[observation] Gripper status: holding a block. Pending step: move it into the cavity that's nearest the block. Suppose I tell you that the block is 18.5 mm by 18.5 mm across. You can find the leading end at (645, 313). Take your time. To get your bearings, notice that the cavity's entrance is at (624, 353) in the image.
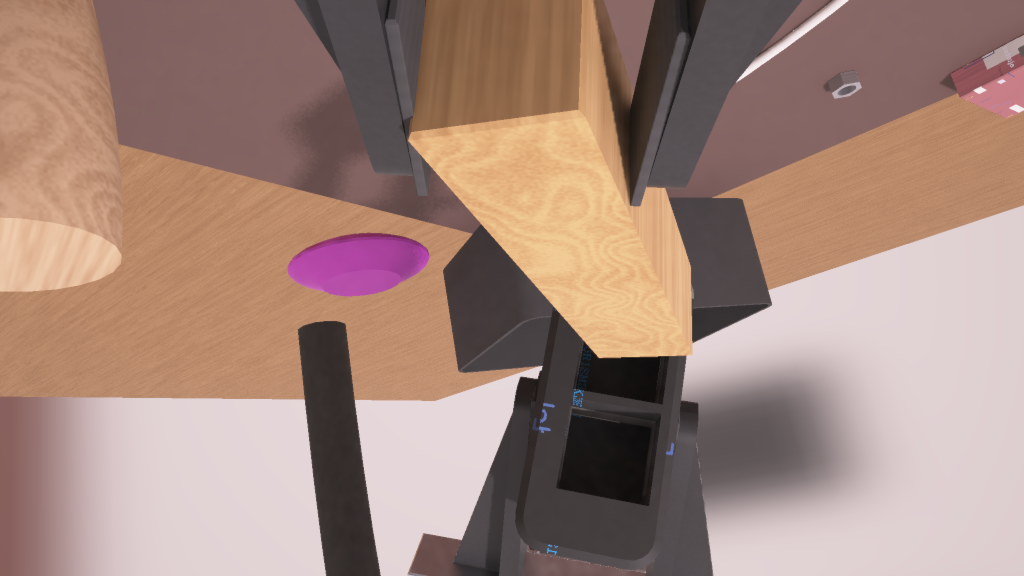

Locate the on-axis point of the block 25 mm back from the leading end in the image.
(621, 269)
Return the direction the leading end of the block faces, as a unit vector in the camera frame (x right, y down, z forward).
[0.32, 0.33, 0.89]
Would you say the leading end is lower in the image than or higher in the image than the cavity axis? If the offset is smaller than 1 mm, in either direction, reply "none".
Higher
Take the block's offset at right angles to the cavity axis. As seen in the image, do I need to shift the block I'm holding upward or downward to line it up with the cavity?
downward
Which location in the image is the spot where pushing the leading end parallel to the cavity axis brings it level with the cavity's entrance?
(634, 346)
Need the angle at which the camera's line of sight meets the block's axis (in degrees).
20.2
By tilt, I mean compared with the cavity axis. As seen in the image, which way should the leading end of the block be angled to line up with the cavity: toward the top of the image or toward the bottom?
top
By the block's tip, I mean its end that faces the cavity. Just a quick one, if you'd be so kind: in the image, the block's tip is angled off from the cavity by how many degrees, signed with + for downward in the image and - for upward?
+2.2°
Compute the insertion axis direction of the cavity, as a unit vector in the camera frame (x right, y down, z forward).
[0.07, 0.31, 0.95]
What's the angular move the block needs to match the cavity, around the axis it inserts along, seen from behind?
7.9 degrees clockwise
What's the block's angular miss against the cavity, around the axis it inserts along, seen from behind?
7.9 degrees counterclockwise
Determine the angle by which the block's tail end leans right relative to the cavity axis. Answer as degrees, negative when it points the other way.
-14.6
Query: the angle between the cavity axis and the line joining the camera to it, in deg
13.9
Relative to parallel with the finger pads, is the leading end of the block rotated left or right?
Right
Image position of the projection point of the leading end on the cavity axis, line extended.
(633, 320)
